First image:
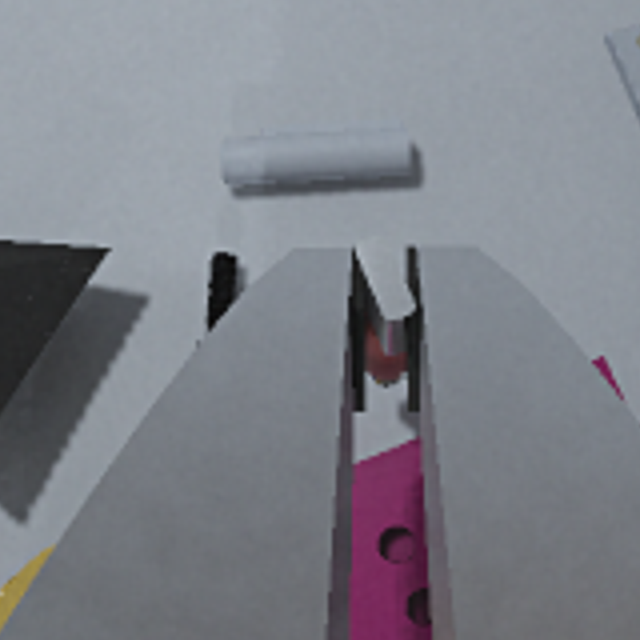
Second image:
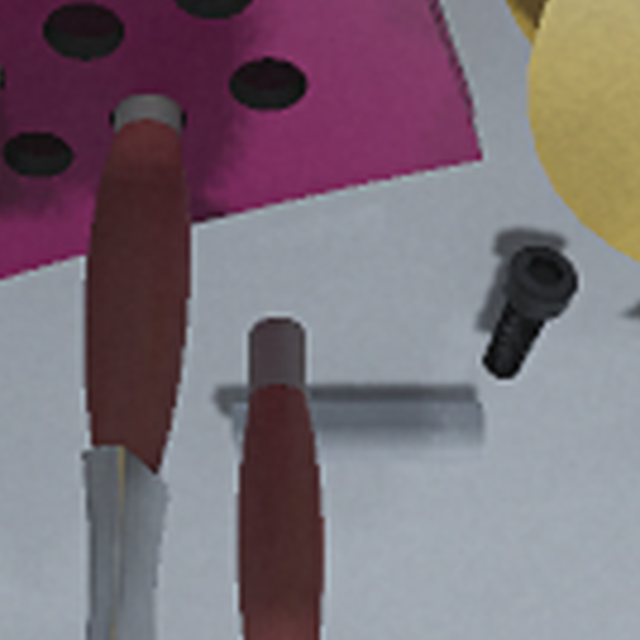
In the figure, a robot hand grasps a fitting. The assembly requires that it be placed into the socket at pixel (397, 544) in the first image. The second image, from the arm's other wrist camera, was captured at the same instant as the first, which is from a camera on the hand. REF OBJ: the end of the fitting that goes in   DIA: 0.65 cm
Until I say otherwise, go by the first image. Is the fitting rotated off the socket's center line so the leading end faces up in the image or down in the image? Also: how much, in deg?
0°
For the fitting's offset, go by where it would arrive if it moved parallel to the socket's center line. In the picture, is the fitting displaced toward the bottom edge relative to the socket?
No
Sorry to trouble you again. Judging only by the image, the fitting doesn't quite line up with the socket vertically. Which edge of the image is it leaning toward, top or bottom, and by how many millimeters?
Top, 33 mm
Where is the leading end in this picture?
[386, 370]
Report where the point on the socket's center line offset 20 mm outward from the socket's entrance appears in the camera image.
[398, 549]
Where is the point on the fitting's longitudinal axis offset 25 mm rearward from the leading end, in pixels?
[386, 346]
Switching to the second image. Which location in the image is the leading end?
[277, 331]
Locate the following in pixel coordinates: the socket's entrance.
[268, 85]
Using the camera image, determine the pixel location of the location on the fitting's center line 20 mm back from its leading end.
[279, 485]
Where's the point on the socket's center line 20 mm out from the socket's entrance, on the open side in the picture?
[271, 245]
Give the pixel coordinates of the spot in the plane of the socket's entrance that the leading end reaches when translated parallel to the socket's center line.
[276, 279]
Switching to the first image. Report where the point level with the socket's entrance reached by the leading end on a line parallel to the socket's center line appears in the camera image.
[386, 375]
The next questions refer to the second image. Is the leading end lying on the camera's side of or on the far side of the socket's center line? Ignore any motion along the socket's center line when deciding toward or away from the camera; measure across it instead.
Far side
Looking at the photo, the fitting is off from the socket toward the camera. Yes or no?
No
